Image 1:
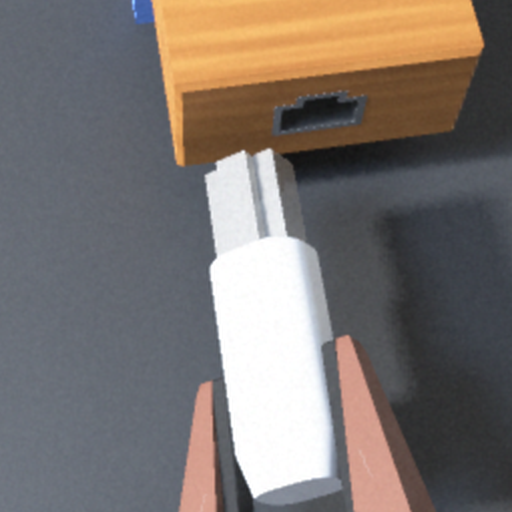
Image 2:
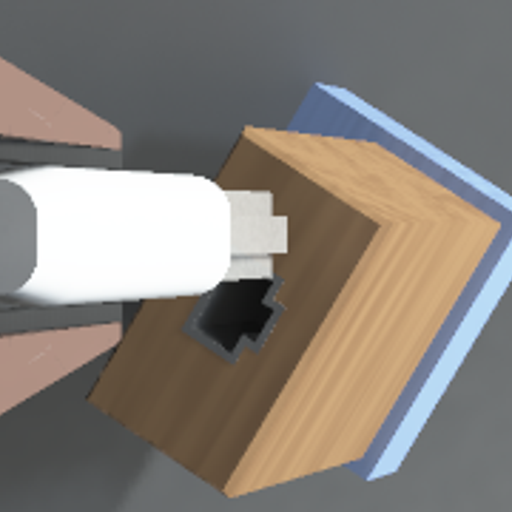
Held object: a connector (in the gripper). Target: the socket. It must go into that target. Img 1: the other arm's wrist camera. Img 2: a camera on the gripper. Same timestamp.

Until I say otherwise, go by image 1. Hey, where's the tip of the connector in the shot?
(248, 168)

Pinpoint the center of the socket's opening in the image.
(318, 115)

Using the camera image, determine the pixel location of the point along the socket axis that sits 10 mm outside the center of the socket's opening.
(331, 172)

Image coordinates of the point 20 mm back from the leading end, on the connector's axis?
(268, 290)

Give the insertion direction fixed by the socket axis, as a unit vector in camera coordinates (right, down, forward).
[-0.16, -0.86, 0.49]

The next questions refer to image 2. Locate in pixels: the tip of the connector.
(249, 234)

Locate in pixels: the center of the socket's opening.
(232, 304)

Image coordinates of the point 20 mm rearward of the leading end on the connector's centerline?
(160, 235)

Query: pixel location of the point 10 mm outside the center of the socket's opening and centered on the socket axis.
(188, 308)

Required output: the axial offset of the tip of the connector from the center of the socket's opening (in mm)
7.9

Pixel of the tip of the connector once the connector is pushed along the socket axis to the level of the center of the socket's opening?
(281, 234)

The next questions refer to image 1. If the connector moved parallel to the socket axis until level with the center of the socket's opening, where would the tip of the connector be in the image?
(240, 123)

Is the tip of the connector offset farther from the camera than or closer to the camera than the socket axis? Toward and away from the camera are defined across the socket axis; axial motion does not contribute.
closer

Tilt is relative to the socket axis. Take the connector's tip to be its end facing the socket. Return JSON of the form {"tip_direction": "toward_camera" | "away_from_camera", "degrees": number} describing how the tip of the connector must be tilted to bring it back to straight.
{"tip_direction": "toward_camera", "degrees": 2.4}

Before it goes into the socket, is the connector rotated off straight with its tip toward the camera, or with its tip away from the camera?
It's rotated with its tip away from the camera.

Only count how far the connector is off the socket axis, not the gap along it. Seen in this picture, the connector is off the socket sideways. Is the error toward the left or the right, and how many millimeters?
Toward the left, 12.1 mm

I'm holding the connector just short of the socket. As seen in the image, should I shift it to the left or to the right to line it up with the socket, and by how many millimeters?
To the right, 12.1 mm

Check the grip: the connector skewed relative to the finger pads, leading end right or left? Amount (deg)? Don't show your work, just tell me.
0.2° left

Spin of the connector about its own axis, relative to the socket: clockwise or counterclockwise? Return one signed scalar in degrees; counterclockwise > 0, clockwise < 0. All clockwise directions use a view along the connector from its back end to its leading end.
+32.0

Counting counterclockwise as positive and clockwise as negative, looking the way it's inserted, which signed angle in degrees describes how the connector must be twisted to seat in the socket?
-32.0°
